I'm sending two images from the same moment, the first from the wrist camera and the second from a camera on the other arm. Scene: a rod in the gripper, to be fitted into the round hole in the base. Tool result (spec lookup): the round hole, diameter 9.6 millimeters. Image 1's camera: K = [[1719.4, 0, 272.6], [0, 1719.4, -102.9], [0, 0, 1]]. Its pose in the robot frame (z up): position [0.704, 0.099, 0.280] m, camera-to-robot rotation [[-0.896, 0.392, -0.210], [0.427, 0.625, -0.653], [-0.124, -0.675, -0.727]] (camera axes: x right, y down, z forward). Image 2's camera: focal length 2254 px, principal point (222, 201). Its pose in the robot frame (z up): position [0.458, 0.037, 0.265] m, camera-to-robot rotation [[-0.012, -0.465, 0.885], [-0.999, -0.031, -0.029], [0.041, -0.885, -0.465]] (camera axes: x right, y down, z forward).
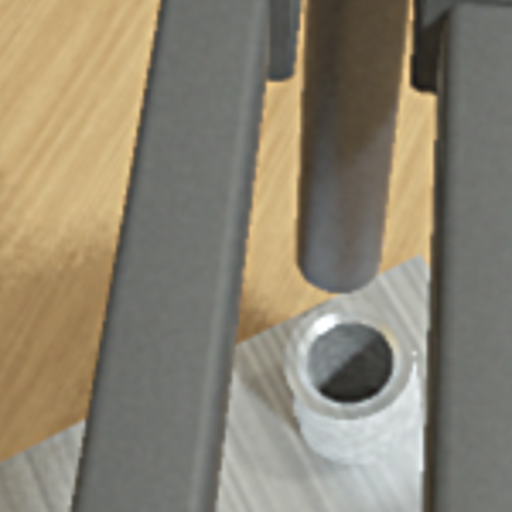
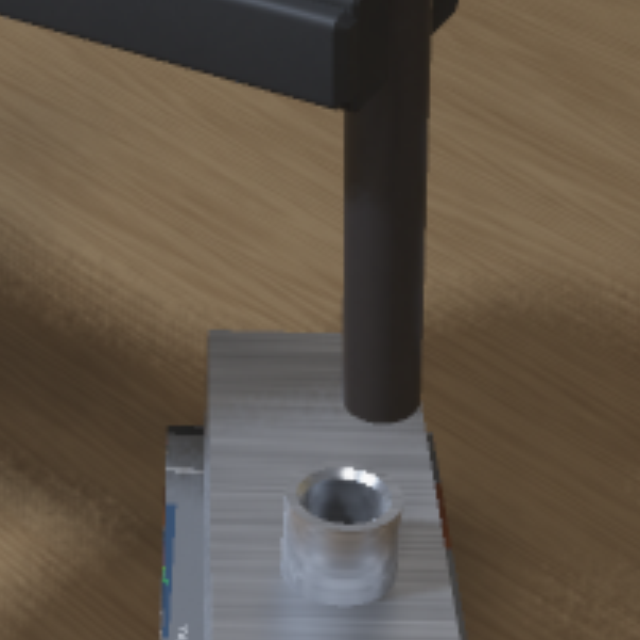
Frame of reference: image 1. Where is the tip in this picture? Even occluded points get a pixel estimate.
(338, 255)

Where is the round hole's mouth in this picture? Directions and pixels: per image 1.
(348, 358)

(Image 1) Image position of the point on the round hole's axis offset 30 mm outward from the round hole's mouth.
(319, 206)

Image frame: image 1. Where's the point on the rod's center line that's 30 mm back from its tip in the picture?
(351, 80)

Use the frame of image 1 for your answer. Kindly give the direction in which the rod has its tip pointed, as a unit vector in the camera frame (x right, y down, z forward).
[-0.01, 0.67, 0.74]

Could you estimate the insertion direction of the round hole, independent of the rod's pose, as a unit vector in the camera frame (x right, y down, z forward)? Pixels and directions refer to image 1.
[0.12, 0.67, 0.73]

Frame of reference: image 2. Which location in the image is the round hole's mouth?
(344, 495)

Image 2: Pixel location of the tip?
(381, 398)

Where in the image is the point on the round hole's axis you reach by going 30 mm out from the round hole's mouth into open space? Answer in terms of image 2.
(361, 273)

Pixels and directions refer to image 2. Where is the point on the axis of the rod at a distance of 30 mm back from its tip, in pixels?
(385, 179)

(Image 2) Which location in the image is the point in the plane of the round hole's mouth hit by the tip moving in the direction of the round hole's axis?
(372, 506)

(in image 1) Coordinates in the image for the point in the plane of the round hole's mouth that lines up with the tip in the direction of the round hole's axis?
(351, 326)

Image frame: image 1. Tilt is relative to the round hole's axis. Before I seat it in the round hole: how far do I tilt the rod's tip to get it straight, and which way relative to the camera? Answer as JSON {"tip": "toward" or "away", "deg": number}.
{"tip": "toward", "deg": 1.8}

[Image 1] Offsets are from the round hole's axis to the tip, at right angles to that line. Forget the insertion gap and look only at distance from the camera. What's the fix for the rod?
Move it toward the camera.

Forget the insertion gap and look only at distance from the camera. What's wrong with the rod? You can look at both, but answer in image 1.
Too far from the camera.

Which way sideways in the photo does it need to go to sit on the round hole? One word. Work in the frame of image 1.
left

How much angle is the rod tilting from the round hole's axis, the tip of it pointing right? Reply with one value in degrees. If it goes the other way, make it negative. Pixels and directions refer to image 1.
-7.6

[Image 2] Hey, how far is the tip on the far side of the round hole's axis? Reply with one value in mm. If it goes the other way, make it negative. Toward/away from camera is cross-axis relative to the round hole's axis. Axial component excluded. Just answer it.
-1.6

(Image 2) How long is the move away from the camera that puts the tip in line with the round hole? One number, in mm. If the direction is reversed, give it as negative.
1.6
